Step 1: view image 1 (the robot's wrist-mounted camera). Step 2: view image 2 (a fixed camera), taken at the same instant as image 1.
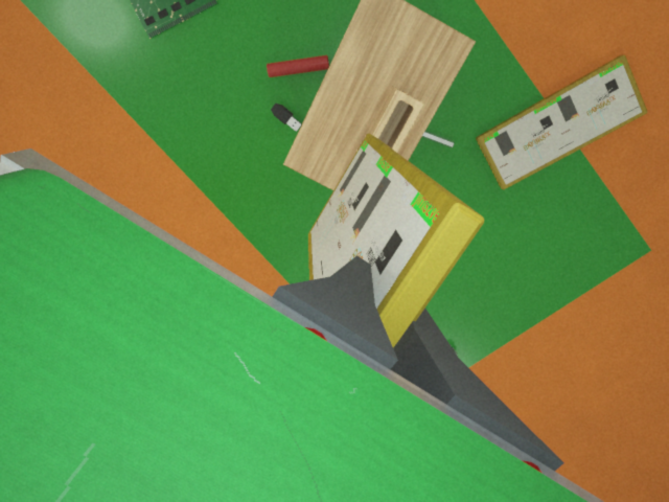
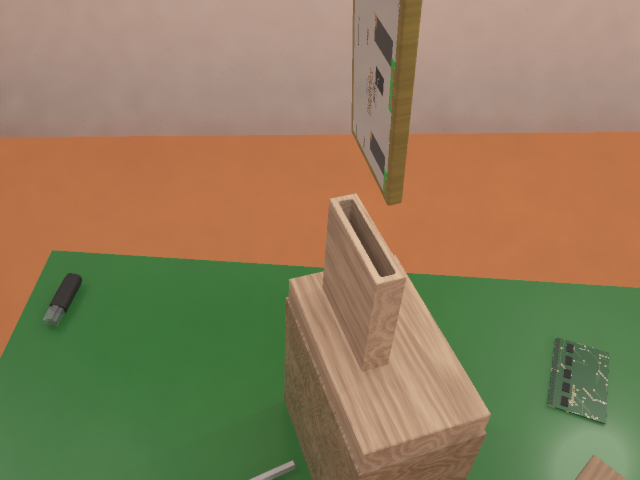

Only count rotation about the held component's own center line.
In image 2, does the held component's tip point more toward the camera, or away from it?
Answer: away
